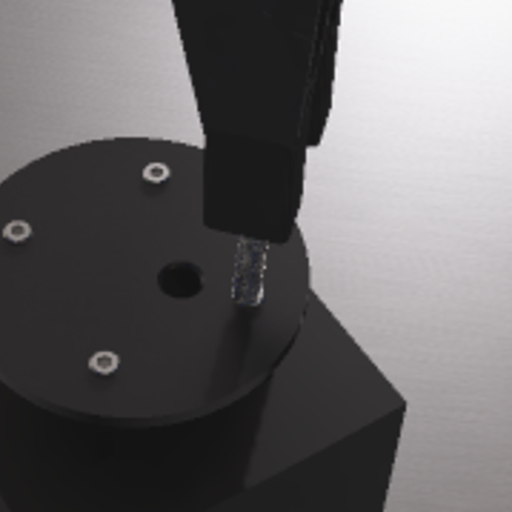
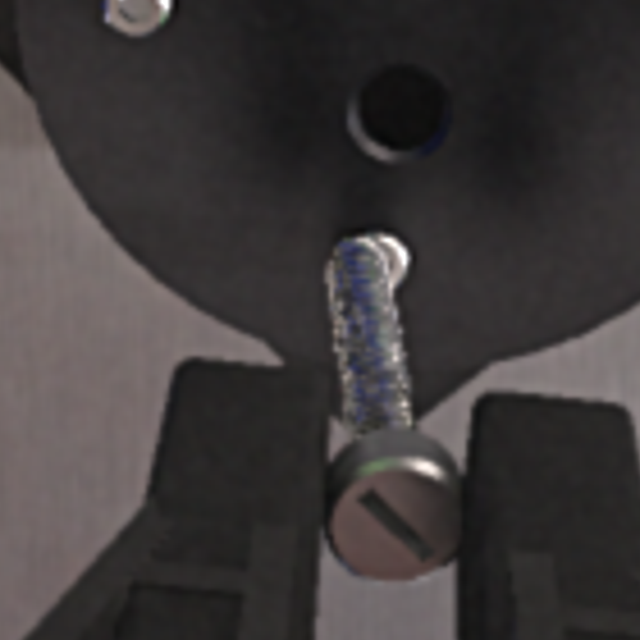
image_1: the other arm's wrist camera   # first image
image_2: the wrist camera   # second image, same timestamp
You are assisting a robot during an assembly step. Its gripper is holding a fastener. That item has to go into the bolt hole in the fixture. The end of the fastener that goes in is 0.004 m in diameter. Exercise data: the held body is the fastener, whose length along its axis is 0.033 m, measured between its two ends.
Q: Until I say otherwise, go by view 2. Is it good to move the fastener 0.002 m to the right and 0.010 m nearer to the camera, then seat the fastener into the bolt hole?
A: No. Swing the fastener's tail end 5 deg to the left and 2 deg nearer to the camera, pivoting on its tip. Then make that move, and slide it straight in.
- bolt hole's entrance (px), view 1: [181, 279]
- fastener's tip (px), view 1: [245, 296]
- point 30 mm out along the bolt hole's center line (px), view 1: [181, 138]
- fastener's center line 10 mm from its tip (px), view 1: [252, 247]
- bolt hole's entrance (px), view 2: [399, 113]
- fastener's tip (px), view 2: [356, 264]
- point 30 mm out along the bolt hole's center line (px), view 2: [395, 293]
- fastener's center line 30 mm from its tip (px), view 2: [392, 495]
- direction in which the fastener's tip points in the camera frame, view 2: [-0.06, -0.35, 0.94]
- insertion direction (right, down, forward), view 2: [0.03, -0.31, 0.95]
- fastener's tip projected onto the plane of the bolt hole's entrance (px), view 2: [357, 251]
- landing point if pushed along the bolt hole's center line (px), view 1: [245, 305]
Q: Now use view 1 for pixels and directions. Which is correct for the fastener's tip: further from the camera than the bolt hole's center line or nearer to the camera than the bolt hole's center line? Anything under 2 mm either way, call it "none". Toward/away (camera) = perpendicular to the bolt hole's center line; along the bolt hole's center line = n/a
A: nearer
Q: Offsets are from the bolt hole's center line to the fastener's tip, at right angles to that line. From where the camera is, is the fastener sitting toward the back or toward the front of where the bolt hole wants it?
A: front
